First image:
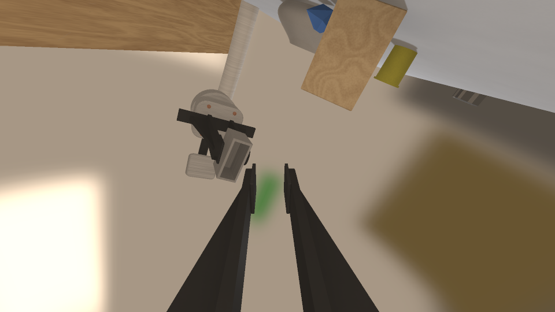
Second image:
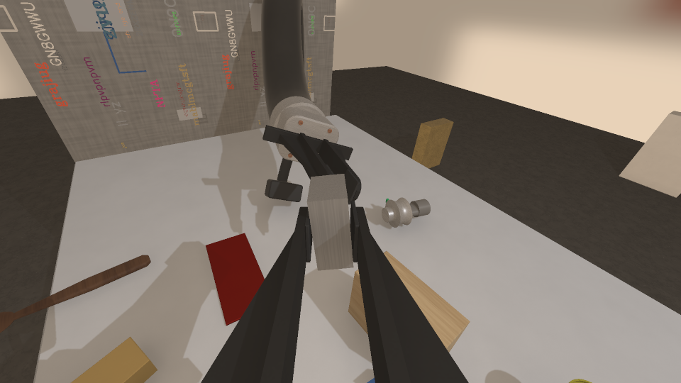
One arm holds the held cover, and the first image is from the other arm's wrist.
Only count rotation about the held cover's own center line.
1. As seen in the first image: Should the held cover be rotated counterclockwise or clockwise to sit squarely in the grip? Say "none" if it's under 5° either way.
counterclockwise
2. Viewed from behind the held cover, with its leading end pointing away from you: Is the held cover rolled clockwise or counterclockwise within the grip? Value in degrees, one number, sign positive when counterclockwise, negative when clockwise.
+6
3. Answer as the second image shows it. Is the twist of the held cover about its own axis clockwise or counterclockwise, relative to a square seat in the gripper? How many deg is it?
6° counterclockwise
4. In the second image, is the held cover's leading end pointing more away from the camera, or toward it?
away
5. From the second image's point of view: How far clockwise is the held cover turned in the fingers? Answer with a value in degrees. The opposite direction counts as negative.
-6
